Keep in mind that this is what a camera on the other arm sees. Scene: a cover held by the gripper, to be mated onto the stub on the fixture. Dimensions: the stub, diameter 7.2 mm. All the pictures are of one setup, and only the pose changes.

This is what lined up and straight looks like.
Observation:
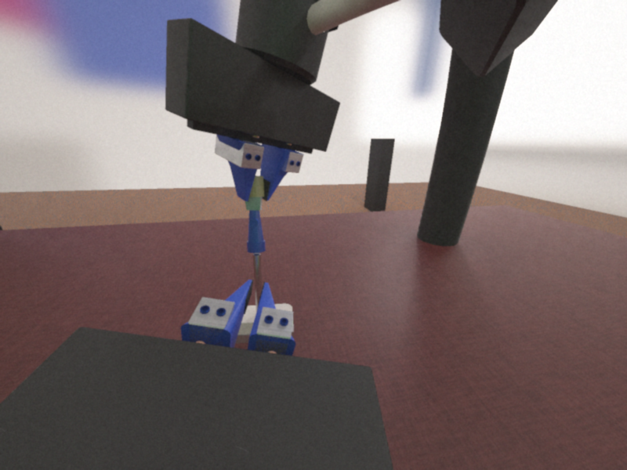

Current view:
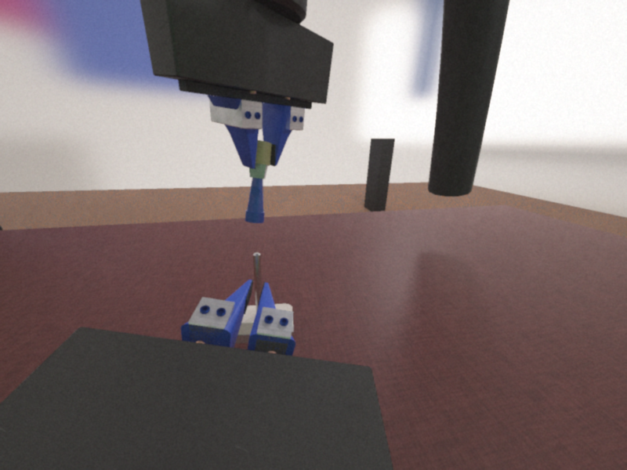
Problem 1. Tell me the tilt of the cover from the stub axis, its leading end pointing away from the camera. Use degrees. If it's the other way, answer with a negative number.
4.0
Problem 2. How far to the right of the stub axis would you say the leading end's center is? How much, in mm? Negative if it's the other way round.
-0.4
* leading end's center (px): x=254, y=221
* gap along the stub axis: 30.7 mm

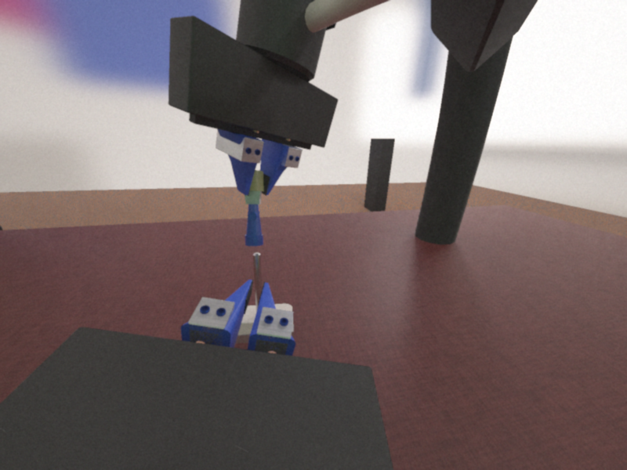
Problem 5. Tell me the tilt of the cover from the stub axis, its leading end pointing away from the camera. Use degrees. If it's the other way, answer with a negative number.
-1.5
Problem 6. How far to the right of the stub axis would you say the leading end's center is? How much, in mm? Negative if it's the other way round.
-1.7
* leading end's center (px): x=254, y=244
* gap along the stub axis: 7.3 mm

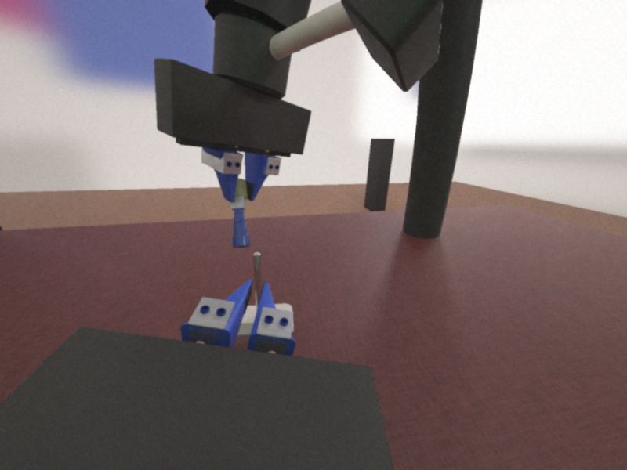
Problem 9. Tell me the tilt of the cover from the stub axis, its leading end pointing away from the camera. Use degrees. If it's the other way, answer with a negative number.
-19.2
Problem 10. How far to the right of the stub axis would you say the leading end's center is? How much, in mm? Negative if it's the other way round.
-13.8
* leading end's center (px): x=241, y=246
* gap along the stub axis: 3.5 mm

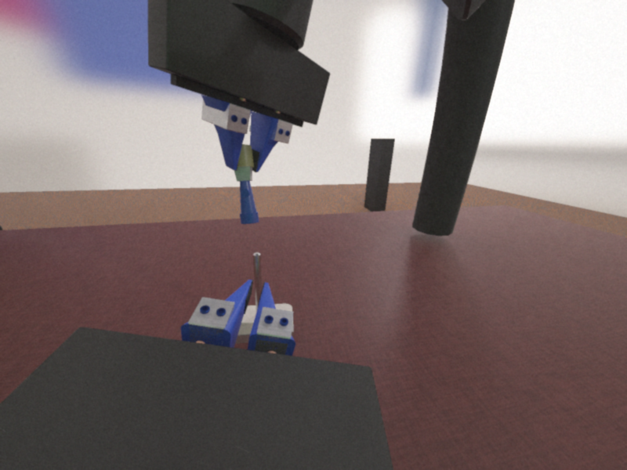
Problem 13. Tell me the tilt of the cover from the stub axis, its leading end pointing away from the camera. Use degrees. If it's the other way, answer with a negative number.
0.6
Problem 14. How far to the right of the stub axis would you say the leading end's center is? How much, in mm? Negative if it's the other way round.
-4.4
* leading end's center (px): x=250, y=222
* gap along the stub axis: 28.6 mm

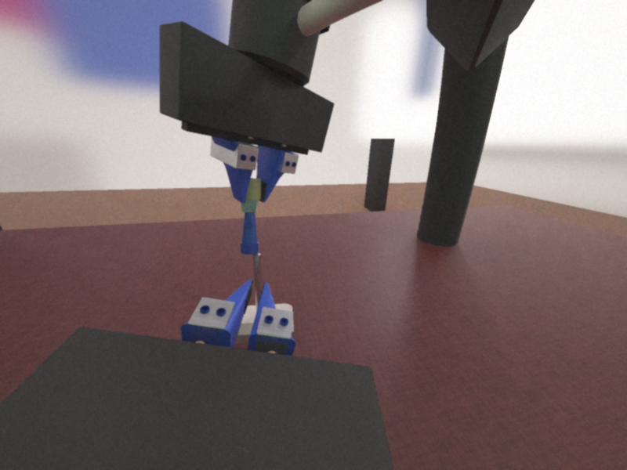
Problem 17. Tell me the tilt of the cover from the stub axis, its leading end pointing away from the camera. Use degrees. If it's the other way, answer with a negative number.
1.9
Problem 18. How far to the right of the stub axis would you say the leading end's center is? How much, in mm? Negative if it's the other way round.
-6.5
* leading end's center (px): x=249, y=252
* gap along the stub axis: 0.7 mm

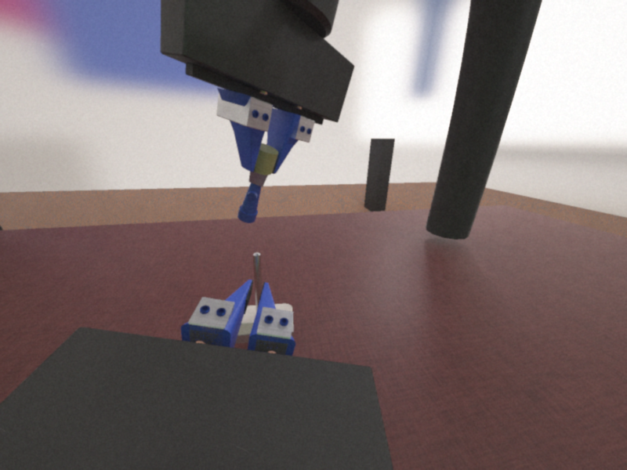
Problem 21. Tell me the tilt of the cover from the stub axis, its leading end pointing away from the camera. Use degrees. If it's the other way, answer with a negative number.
30.6
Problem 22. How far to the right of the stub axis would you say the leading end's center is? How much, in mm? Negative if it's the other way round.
-7.4
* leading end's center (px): x=246, y=217
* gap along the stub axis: 33.4 mm

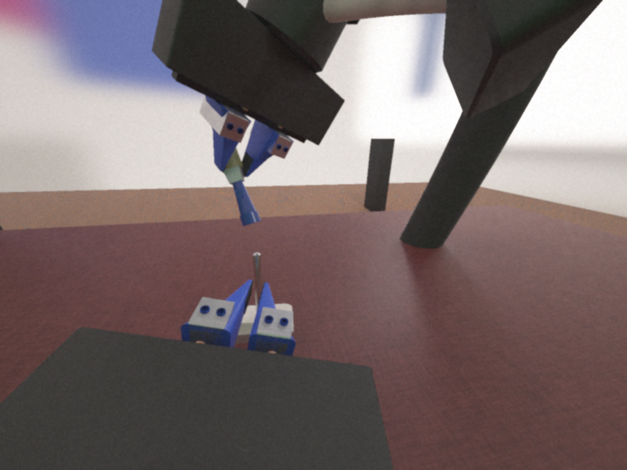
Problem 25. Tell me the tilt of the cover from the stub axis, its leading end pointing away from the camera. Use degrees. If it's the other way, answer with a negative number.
-7.4
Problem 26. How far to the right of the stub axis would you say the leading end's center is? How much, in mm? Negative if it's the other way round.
-2.6
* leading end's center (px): x=252, y=223
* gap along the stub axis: 28.9 mm
